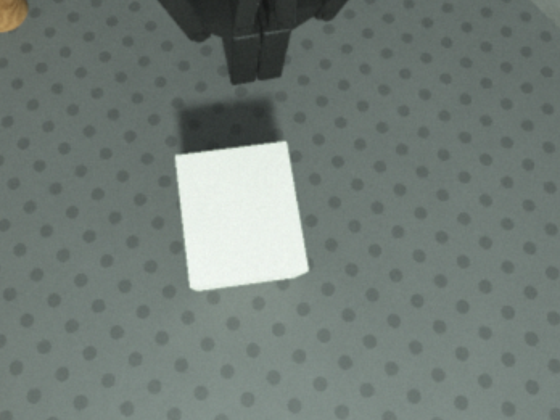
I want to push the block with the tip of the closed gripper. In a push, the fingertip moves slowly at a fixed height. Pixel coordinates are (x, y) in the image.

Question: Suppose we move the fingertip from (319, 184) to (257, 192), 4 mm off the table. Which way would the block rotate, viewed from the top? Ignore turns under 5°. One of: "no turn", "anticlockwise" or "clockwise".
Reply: anticlockwise
